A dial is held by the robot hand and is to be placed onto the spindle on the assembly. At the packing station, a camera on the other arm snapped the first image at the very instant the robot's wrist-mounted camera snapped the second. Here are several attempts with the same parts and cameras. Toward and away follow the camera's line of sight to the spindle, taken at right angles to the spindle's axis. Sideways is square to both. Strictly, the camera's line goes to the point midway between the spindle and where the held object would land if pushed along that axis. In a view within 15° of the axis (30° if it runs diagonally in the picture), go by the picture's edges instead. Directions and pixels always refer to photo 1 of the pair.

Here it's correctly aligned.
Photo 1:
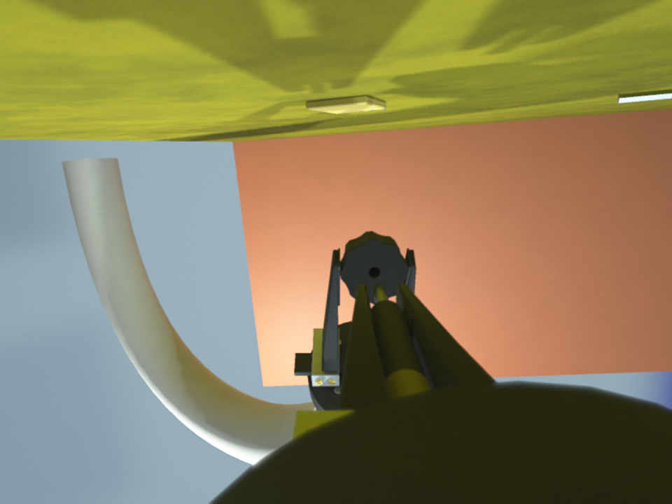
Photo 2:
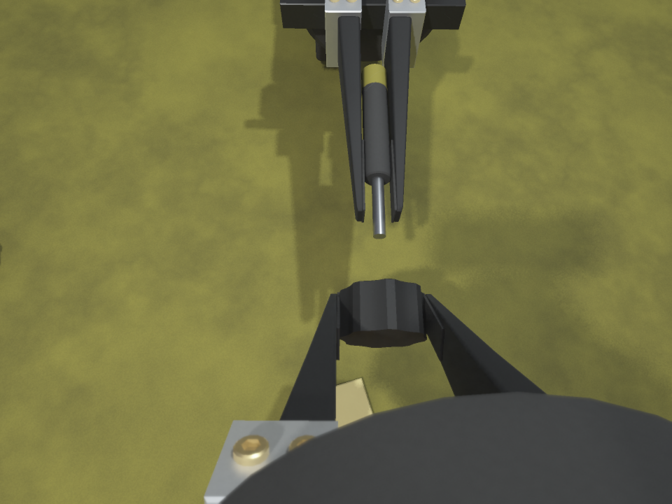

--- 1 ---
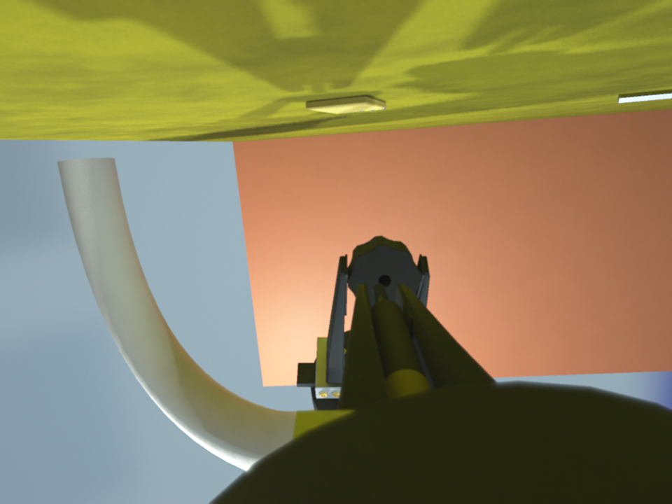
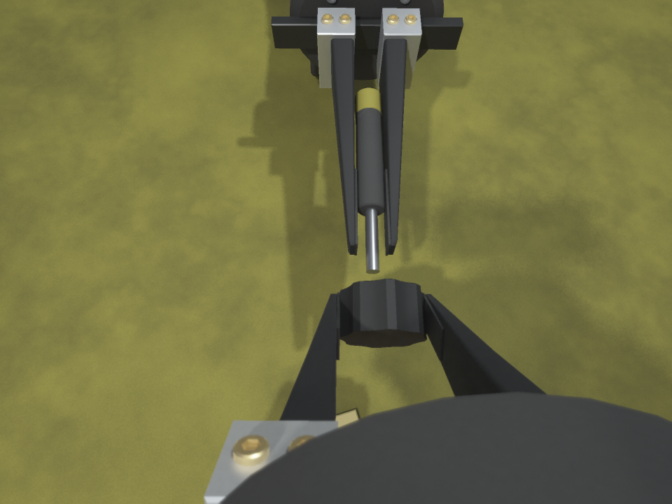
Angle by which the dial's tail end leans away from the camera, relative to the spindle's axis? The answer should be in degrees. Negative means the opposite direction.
0
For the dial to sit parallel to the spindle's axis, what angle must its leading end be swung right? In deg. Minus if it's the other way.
0
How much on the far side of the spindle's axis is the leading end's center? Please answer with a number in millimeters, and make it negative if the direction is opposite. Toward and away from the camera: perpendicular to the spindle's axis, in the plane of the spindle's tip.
-0.1
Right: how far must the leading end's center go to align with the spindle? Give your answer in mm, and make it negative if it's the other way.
-3.3
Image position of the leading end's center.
(384, 280)
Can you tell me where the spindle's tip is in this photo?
(378, 289)

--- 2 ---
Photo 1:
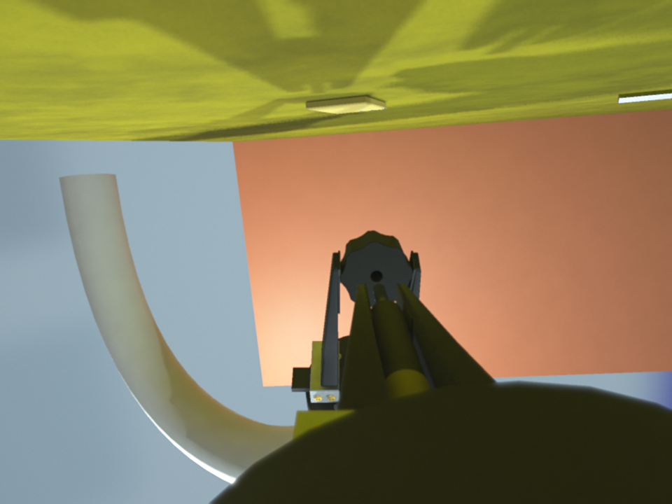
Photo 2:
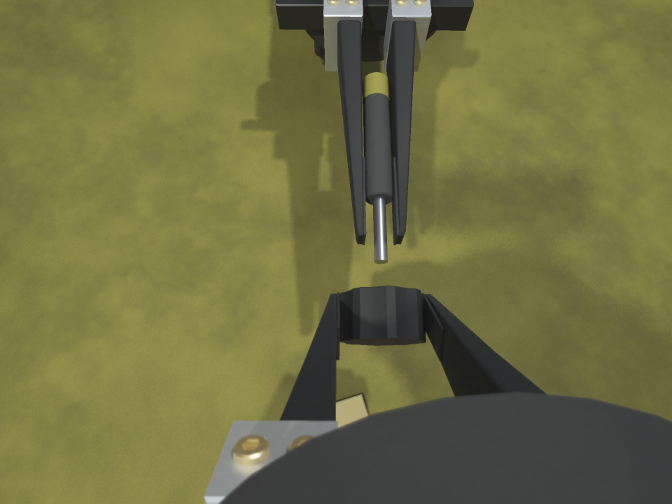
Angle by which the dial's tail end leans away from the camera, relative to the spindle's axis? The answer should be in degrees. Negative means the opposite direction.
-4
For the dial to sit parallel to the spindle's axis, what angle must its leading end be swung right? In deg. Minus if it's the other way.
1
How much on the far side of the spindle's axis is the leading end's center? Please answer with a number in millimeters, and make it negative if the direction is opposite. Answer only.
-1.7
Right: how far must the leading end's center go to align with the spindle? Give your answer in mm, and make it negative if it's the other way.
-0.5
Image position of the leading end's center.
(376, 276)
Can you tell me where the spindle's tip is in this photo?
(378, 289)

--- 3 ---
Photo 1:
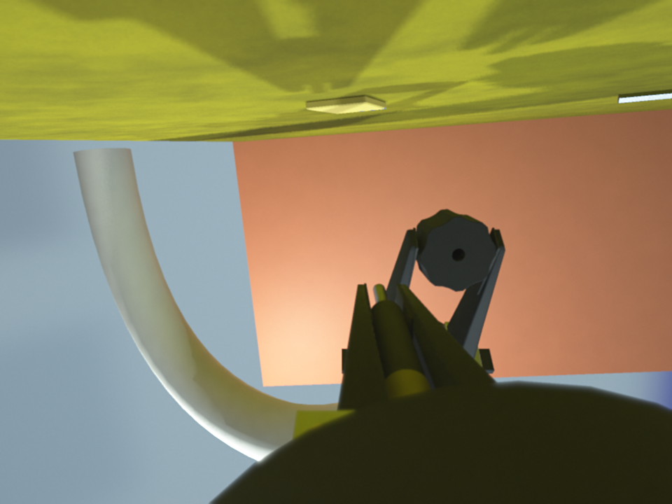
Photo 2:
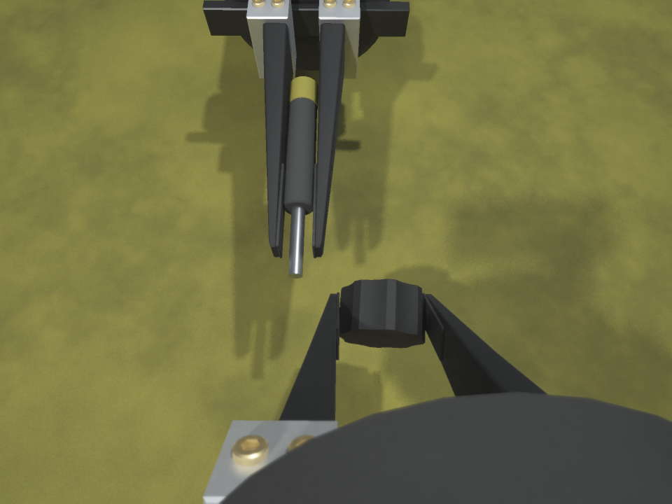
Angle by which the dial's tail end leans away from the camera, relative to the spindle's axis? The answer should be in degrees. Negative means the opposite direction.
-2
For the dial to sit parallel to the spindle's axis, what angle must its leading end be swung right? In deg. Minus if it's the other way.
-3
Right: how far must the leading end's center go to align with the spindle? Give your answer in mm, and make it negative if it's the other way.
-34.7
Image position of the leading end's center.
(458, 255)
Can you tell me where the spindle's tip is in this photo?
(378, 289)

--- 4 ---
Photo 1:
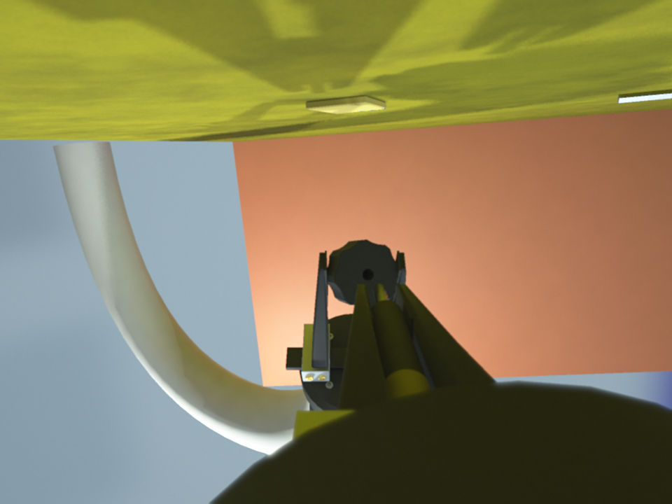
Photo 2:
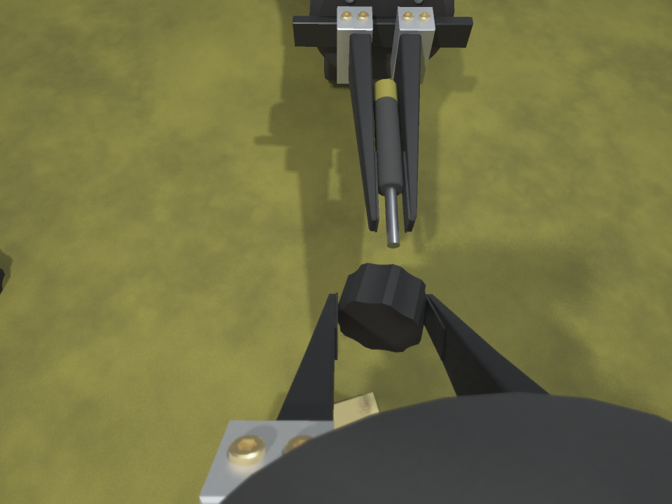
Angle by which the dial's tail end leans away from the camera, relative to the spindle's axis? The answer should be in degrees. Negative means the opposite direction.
11
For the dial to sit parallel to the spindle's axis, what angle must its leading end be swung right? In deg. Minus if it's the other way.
-19
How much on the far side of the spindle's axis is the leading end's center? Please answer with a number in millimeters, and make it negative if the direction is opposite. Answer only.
-1.3
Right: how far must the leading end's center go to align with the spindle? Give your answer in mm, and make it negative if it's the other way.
3.0
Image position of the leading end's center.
(368, 274)
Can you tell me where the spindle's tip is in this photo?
(378, 289)
